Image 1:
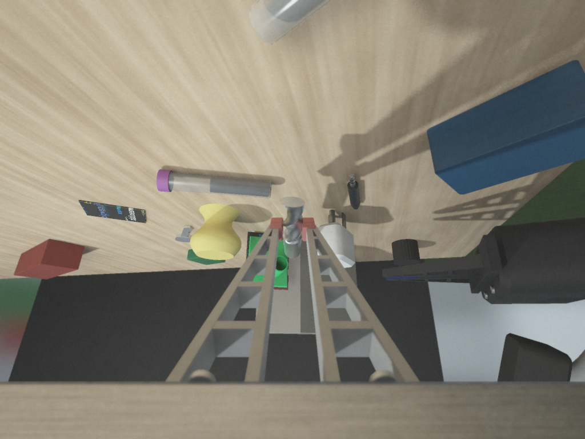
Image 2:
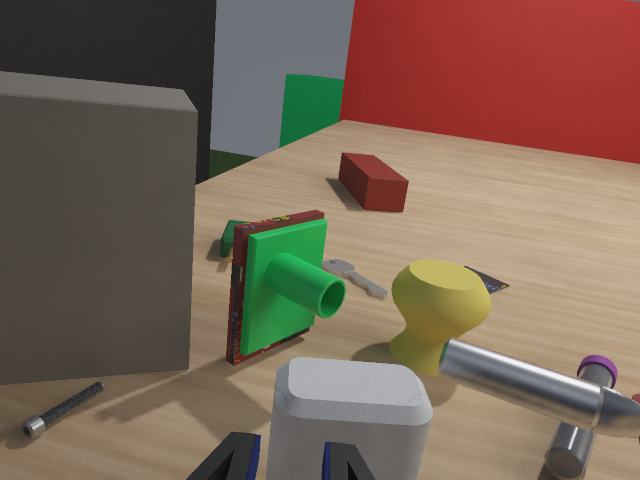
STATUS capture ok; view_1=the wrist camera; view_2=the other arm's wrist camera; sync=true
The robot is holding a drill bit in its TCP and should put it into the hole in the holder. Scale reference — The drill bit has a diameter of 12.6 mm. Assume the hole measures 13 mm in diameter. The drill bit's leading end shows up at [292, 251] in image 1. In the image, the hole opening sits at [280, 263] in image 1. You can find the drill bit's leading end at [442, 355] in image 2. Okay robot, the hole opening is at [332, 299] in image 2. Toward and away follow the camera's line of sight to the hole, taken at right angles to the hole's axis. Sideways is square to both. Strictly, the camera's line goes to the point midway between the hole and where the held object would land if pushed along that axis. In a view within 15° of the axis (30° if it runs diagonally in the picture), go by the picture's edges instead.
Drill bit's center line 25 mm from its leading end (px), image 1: [292, 241]
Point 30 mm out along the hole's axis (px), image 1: [288, 255]
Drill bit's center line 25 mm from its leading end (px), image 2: [529, 385]
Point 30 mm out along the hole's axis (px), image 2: [403, 335]
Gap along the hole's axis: 44 mm
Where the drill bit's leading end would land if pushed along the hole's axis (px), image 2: [332, 299]
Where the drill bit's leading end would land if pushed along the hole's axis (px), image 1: [280, 263]
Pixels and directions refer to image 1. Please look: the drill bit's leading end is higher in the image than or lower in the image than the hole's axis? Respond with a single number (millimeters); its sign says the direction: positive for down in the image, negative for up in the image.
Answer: 0
